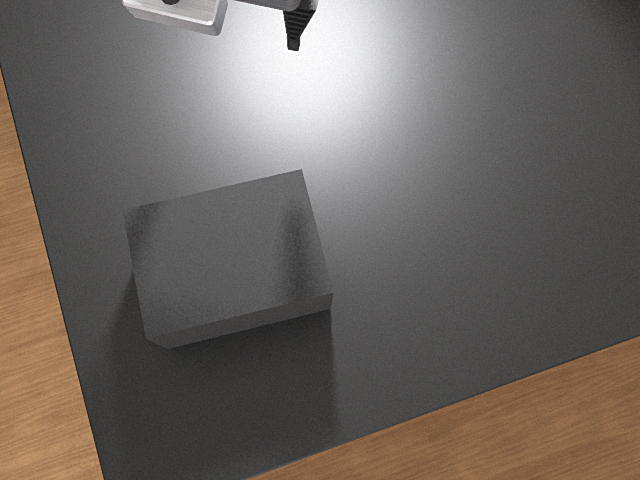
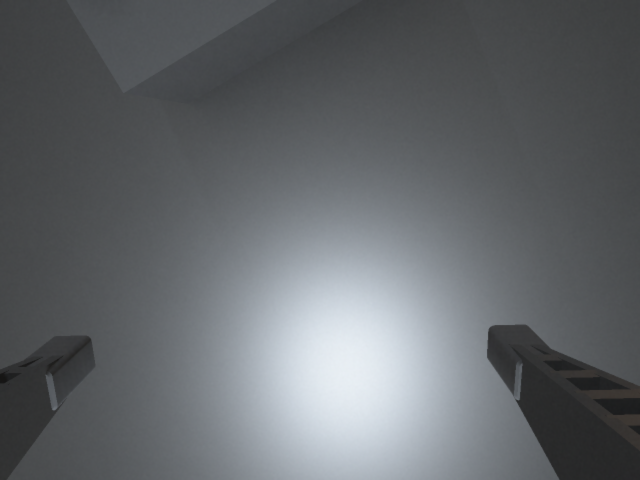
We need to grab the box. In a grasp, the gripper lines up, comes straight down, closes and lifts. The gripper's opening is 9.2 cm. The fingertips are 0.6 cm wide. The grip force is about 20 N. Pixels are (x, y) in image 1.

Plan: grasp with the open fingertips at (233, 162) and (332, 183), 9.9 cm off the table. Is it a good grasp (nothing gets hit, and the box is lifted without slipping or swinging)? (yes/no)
no
